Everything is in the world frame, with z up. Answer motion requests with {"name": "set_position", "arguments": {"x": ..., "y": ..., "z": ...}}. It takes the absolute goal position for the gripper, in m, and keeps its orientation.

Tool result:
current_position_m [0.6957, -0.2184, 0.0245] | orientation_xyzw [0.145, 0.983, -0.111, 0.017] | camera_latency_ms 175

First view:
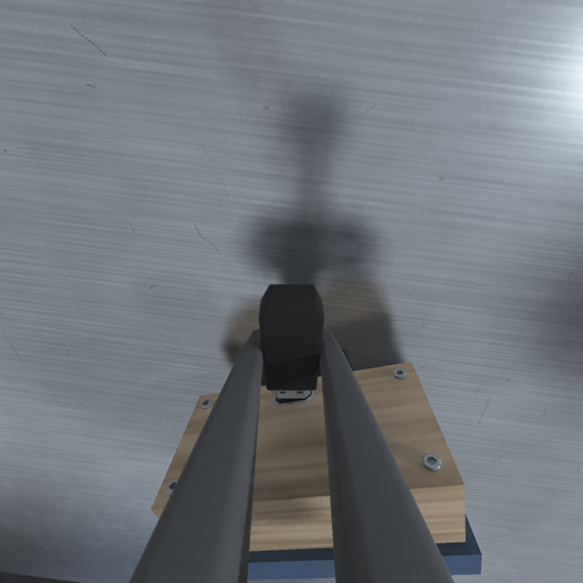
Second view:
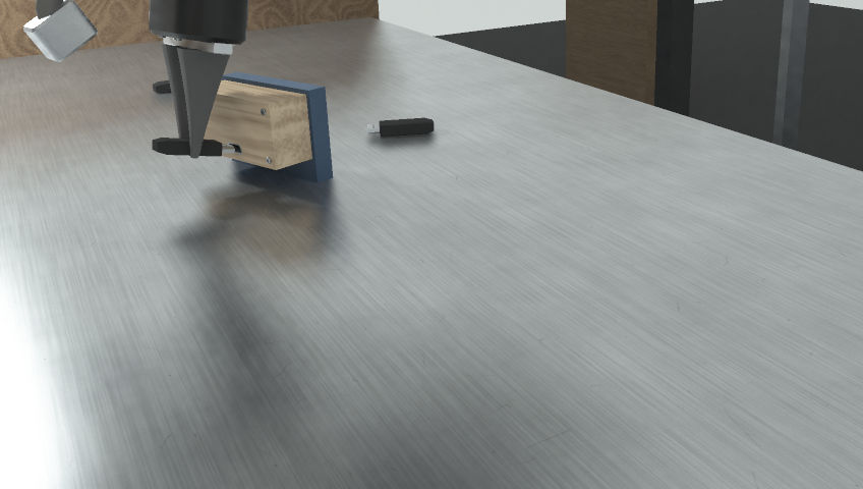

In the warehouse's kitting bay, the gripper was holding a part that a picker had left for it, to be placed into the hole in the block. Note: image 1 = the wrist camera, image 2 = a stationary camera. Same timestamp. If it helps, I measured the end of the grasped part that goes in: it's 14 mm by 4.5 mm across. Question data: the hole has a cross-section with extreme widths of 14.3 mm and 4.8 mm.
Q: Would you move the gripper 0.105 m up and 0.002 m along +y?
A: {"name": "set_position", "arguments": {"x": 0.6957, "y": -0.2164, "z": 0.1295}}
